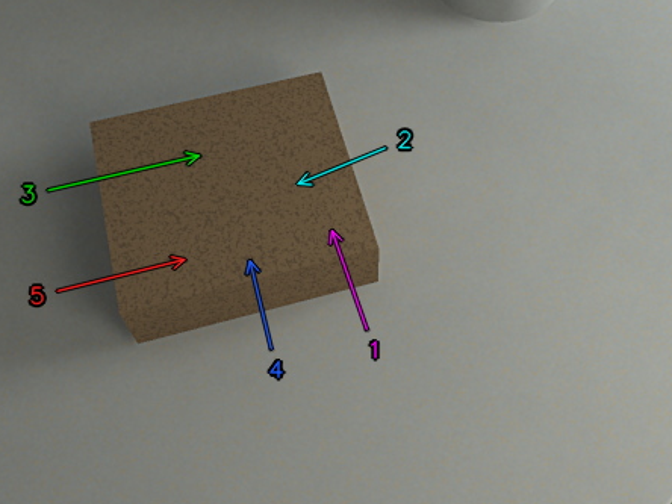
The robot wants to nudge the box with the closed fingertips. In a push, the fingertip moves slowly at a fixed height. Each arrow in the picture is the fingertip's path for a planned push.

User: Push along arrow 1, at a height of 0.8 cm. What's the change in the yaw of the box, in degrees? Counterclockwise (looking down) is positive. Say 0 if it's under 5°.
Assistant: 17
